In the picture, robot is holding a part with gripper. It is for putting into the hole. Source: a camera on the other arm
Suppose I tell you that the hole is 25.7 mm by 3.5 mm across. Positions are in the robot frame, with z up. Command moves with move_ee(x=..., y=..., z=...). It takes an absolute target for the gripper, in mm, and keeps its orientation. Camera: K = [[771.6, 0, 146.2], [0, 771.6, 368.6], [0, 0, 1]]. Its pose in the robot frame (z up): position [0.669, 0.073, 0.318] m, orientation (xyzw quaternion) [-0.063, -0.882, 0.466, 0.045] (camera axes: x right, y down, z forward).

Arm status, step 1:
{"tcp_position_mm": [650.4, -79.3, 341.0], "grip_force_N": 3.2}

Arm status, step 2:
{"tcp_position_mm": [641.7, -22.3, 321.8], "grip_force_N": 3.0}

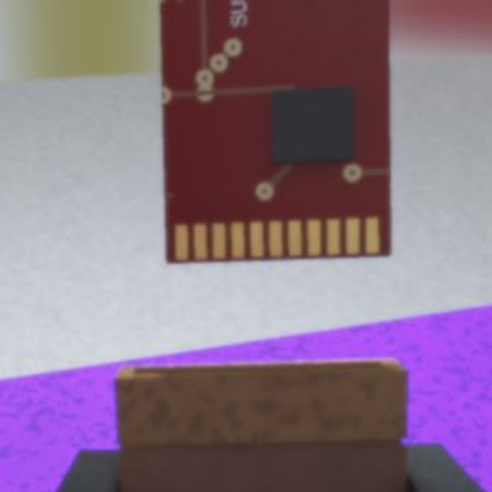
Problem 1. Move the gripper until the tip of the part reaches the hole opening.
move_ee(x=645.3, y=-14.2, z=313.6)
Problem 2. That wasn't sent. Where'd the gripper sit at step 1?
[650.4, -79.3, 341.0]
